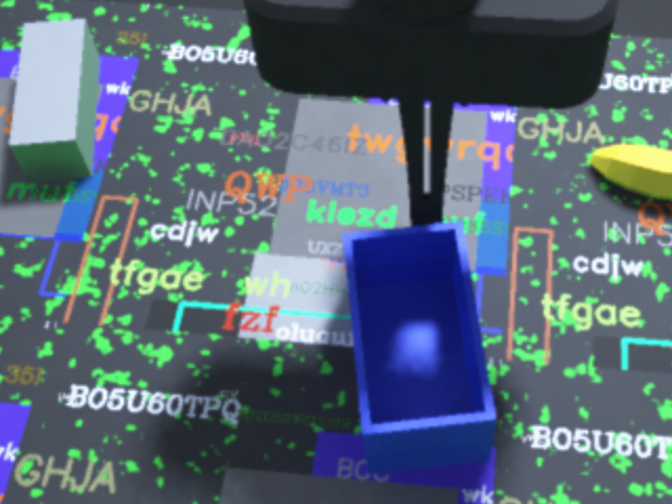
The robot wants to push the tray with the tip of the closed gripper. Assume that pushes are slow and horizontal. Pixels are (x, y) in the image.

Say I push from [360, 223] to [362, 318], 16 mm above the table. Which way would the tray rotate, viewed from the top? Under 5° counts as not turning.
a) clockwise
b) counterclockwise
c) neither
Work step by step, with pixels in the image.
In the image, it goes mostly down.
The center of mass is at [415, 350]. Projected to the push's height, it's at [415, 356].
The push's line passes left of the center of mass.
Pushing down, left of the center of mass, turns it counterclockwise.
Answer: b
